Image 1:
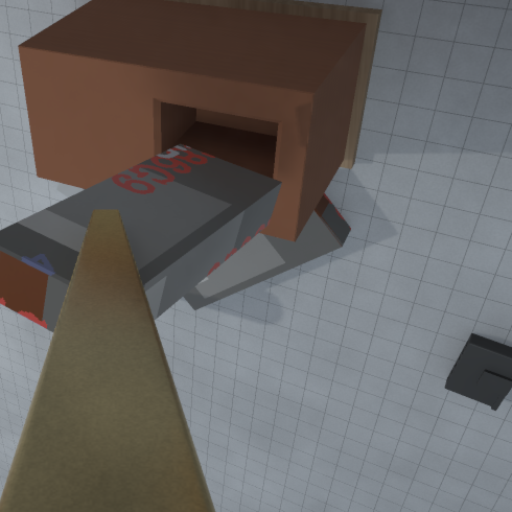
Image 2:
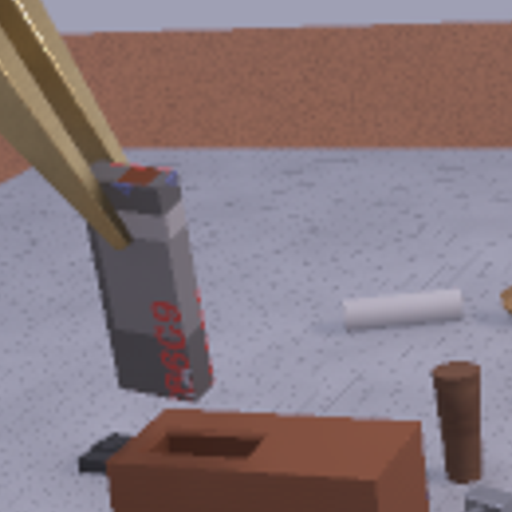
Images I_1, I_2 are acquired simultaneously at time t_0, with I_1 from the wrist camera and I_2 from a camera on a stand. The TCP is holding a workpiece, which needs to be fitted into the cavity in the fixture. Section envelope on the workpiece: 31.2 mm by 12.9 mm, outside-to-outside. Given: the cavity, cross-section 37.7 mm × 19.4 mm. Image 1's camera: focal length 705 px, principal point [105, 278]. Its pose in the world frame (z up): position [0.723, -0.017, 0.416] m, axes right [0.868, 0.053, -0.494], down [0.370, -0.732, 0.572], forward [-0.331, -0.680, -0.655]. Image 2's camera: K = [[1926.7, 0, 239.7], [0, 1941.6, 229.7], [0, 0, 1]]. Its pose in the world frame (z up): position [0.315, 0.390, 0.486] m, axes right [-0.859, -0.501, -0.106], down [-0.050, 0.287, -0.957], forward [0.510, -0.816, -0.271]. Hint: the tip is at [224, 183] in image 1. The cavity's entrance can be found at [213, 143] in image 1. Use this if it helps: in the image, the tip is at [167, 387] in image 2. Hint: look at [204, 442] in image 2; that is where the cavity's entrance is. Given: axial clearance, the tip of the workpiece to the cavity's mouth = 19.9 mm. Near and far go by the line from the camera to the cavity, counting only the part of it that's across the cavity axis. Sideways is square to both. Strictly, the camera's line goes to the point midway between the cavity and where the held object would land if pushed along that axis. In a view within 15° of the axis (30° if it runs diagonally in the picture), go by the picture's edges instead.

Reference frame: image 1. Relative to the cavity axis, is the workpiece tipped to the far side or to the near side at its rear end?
near side
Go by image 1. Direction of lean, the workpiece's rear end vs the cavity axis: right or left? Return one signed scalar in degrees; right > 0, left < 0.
-9.7
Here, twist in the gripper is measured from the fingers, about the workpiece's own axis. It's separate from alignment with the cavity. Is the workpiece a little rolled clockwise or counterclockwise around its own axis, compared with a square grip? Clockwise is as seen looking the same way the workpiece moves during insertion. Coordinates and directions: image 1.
clockwise
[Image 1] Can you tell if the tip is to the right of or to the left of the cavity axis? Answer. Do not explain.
right
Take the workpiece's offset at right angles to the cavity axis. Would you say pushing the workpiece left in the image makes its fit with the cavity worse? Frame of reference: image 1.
No
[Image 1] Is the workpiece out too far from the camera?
No
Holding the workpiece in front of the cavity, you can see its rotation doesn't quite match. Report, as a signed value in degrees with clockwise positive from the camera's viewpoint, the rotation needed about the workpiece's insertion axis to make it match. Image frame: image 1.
-7.2 degrees
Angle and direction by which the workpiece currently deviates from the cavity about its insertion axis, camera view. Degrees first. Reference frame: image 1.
7.2° clockwise
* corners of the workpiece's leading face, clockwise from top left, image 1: [183, 145], [280, 182], [268, 221], [174, 183]
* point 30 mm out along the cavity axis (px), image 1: [171, 191]
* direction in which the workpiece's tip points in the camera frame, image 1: [0.54, -0.37, 0.76]
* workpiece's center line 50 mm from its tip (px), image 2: [143, 263]
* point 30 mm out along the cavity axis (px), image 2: [194, 360]
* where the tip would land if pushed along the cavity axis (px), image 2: [173, 440]
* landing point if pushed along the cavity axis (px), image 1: [250, 150]
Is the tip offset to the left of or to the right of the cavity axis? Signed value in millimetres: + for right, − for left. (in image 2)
-11
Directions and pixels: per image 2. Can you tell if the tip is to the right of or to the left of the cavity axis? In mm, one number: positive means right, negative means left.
-11
